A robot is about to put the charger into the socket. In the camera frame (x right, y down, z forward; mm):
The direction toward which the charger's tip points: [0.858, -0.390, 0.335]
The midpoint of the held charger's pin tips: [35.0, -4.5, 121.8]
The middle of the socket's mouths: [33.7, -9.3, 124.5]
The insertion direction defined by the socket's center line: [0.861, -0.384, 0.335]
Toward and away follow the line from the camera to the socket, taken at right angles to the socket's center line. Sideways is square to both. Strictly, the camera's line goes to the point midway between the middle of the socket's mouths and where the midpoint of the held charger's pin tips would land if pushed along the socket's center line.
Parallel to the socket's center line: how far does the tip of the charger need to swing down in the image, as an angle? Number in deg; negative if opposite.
0

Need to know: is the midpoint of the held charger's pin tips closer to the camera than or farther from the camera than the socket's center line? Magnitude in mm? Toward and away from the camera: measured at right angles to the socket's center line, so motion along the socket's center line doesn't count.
1.9 mm closer

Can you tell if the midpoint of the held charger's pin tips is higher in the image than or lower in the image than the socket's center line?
lower
